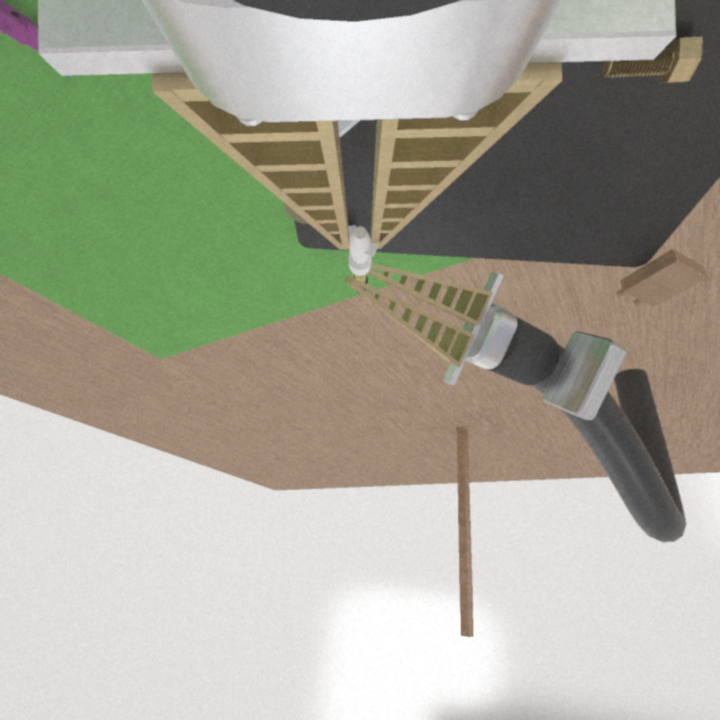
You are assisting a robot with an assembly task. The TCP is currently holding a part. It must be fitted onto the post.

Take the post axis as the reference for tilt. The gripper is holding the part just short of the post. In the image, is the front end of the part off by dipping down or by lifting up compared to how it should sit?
down

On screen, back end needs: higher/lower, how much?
Lower, 4.6°
